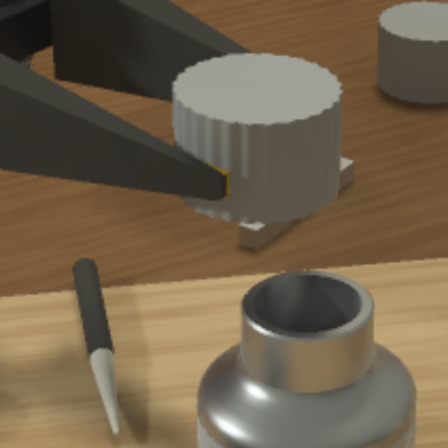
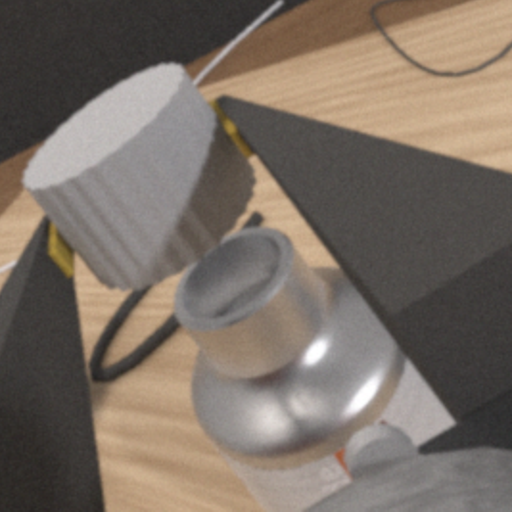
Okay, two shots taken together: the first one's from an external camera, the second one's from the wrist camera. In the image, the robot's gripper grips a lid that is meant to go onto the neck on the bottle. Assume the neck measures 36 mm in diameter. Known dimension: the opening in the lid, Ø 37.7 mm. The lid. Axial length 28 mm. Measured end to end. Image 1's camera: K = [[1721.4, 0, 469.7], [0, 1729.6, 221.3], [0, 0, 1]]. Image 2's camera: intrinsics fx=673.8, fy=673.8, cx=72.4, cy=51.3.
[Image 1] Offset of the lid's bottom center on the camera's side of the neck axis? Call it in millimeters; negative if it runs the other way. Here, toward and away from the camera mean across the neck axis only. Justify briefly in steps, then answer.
Image 1: bottom at (257,184), neck at (307,303)
Image 2: bottom at (172,219), neck at (229,273)
Let g be the gap along the axis, d the offset away from image 1's camera, and s the offset to the right in image 1
s ≈ -13.1 mm
In image 1 it looks 31.5 mm out along the axis: 0.85 g + 0.53 d + 0.01 s = 31.5
In image 2 it looks -3.1 mm across the axis (right is positive): -0.86 d - 0.51 s = -3.1
Solving: g = 30.1 mm, d = 11.4 mm
Answer: -11.4

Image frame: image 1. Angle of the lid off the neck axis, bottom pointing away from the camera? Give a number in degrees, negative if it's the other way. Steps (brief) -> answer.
If it were straight, the lid would be seen about 62° from end-on
It's seen about 62° from end-on
Its top leans 62 - 62 = 0°
Answer: 0

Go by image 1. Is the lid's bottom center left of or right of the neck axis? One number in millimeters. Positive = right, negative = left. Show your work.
Bottom at (257,184), neck at (307,303)
Gap along the axis ≈ 30.1 mm
Pushed straight on, it lands at (259,281)
Its miss has a component of 48.4 px left
Scale that way ≈ 3.7 px/mm
Offset = 48.4 / 3.7 = 13.1 mm
Answer: -13.1

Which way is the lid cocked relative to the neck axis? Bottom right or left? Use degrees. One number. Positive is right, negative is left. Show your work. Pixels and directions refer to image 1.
Bottom at (257,184)
20 mm back along its center line: (258,116)
If it were straight, that would be at (257,116)
The difference has a component of 1.0 px right
At about 3.87 px/mm, that's 1.0 / 3.87 = 0.3 mm
Its top leans asin(0.3 / 20) = 1° that way, so its bottom points left
Answer: -1
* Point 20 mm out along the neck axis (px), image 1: (307,238)
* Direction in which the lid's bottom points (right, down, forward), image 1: [-0.06, 0.87, 0.48]
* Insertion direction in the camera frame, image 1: [-0.05, 0.87, 0.48]
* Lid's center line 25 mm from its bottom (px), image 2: (109,134)
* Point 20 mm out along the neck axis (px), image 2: (187,216)
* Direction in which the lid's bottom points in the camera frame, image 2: [0.59, 0.79, 0.16]
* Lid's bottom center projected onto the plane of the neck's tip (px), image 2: (243,314)

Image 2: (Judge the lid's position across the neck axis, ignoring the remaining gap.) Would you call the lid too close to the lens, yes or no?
Yes
